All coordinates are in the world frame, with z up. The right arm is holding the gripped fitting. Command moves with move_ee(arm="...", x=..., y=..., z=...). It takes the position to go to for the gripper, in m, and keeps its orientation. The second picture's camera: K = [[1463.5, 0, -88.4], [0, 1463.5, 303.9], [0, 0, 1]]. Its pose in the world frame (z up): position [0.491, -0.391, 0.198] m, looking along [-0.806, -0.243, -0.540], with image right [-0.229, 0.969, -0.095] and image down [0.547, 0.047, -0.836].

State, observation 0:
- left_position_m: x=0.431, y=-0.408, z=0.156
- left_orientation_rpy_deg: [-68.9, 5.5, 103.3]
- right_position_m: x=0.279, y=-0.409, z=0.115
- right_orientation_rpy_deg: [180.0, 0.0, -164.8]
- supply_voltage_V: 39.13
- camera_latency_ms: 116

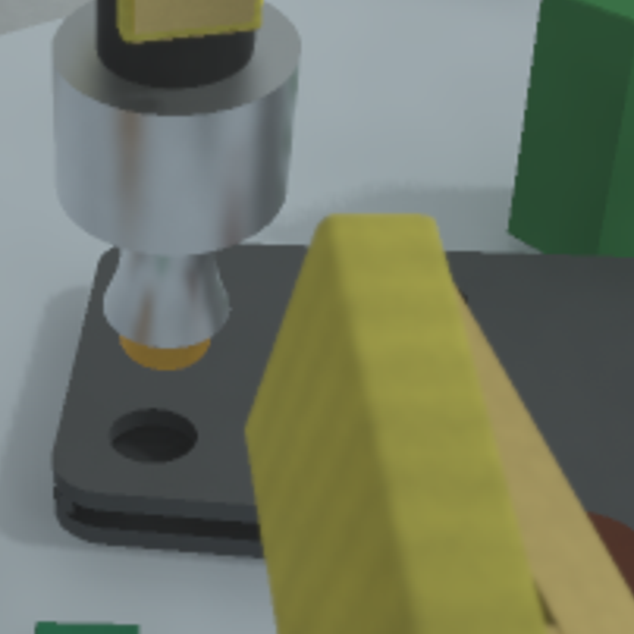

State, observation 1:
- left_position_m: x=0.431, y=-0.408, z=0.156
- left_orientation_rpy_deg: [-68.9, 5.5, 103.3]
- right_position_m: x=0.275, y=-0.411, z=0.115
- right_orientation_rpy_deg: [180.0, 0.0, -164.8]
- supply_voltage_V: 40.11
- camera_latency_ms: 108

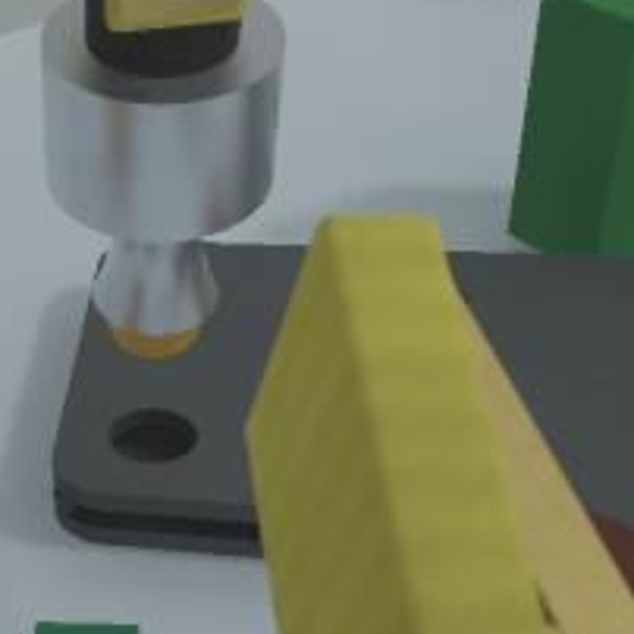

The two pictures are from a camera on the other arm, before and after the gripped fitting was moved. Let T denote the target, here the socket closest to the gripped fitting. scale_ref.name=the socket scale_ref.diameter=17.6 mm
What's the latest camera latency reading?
108 ms
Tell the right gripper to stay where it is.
move_ee(arm="right", x=0.275, y=-0.411, z=0.115)
